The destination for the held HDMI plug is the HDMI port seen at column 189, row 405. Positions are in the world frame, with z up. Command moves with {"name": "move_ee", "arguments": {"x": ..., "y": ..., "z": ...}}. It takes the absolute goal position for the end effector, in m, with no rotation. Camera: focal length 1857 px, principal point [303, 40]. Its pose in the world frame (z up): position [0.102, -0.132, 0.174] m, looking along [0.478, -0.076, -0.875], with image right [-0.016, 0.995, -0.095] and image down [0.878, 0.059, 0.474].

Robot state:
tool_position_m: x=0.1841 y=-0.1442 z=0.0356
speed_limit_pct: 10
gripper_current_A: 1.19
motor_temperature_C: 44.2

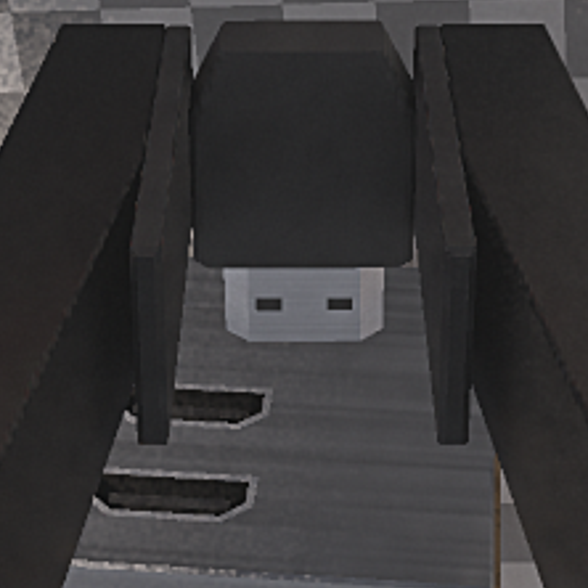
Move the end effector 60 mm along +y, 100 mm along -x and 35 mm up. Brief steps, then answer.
Now at x=0.1841 y=-0.1442 z=0.0356
Move by x=-0.1000 y=0.0600 z=0.0350
x: 0.1841 - 0.1000 = 0.0841
y: -0.1442 + 0.0600 = -0.0842
z: 0.0356 + 0.0350 = 0.0706
=> {"name": "move_ee", "arguments": {"x": 0.0841, "y": -0.0842, "z": 0.0706}}
